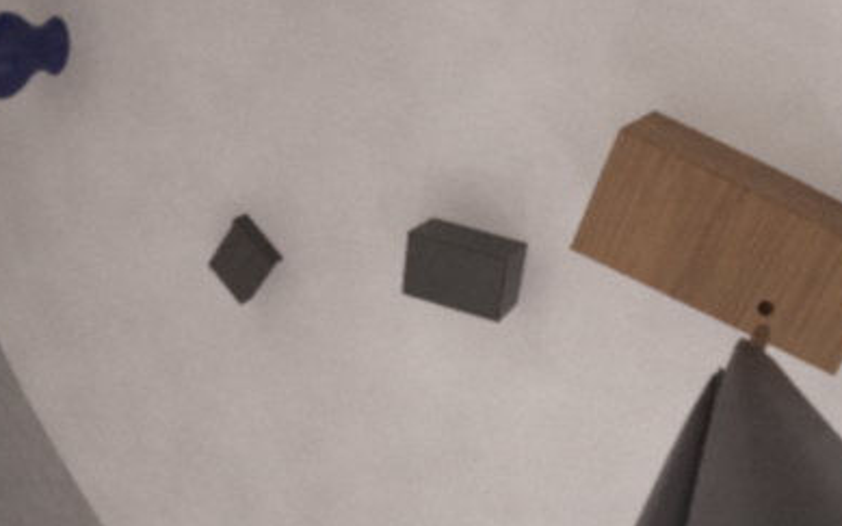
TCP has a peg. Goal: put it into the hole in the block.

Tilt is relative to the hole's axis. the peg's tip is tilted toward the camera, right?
no

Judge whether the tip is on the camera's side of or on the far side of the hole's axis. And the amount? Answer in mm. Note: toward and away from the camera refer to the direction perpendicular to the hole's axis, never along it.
camera's side, 2.1 mm

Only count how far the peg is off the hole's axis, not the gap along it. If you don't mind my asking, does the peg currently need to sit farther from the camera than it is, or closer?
farther

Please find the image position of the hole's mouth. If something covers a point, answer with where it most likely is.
(765, 308)

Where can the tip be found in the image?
(762, 332)

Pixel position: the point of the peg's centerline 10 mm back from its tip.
(758, 342)

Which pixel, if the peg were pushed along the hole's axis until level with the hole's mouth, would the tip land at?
(767, 301)

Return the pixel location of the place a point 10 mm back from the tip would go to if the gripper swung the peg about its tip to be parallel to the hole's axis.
(759, 348)
